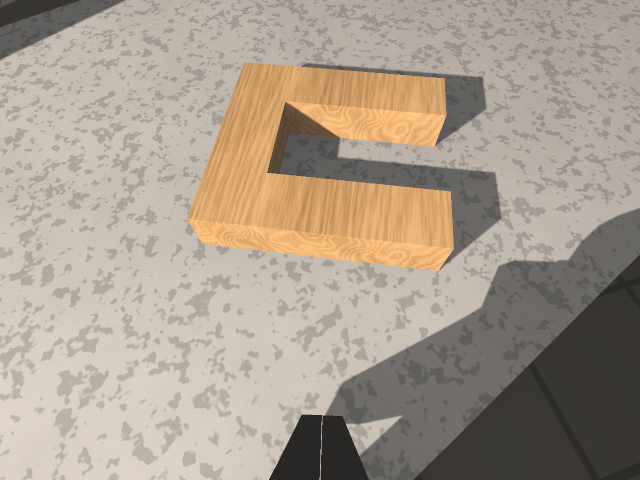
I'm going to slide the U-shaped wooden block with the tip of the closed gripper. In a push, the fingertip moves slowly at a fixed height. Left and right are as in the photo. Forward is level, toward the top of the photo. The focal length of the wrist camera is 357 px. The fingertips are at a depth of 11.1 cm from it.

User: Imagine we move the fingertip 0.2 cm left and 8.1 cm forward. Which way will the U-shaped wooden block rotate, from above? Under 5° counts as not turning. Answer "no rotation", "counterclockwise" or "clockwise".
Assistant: no rotation

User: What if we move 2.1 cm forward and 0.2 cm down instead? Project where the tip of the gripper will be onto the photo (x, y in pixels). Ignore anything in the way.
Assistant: (320, 358)

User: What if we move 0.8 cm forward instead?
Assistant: (321, 398)

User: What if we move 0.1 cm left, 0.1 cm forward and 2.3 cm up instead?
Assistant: (316, 417)
